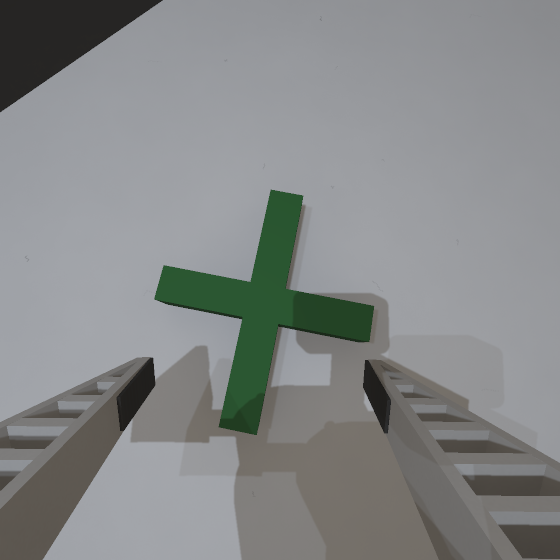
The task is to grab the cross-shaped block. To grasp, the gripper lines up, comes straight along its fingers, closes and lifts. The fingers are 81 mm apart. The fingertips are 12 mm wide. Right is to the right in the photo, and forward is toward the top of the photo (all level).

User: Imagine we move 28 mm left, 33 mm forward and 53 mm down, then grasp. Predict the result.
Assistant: A finger hits the cross-shaped block on the way in.
